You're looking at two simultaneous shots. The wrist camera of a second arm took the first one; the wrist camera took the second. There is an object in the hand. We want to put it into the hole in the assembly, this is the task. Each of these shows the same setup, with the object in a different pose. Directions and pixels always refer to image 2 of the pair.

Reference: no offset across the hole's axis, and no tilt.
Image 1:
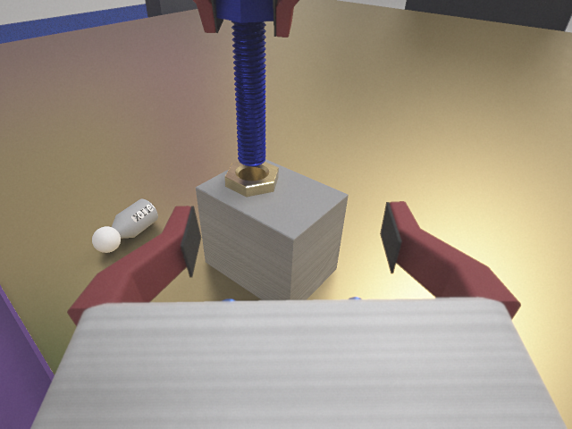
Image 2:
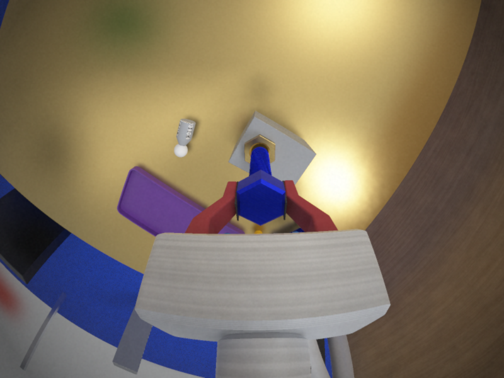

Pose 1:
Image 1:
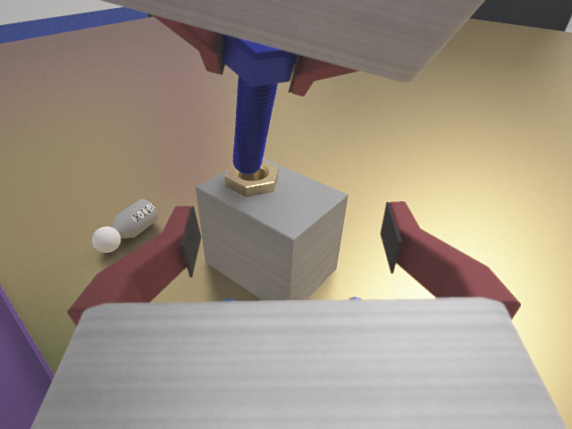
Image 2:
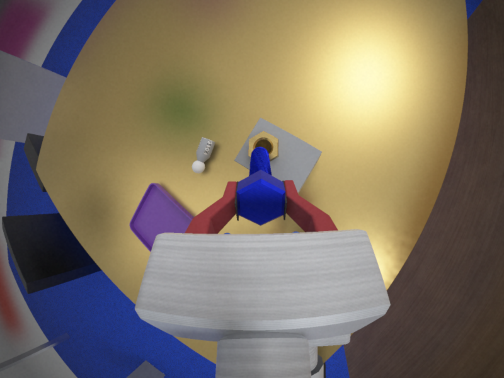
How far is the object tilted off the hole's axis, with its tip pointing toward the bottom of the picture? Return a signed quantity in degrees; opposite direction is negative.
-27
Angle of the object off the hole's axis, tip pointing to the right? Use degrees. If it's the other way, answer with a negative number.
-11
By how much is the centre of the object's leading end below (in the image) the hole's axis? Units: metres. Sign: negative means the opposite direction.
0.0120

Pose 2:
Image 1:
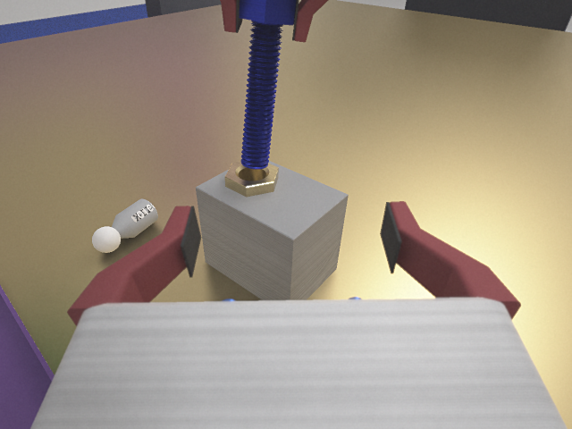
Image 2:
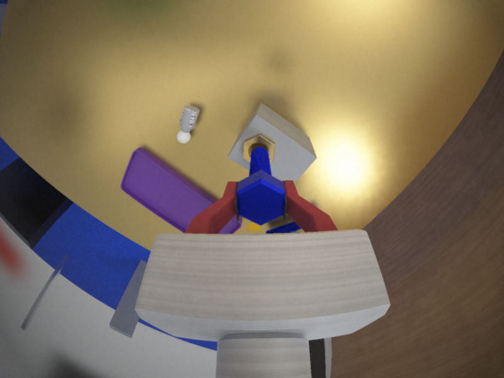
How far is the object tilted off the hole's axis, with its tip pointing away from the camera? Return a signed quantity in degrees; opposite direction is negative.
8
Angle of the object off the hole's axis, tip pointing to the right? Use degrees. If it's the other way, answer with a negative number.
-3
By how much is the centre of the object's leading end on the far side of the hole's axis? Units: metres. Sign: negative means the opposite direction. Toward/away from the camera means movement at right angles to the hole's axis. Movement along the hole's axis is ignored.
0.0004
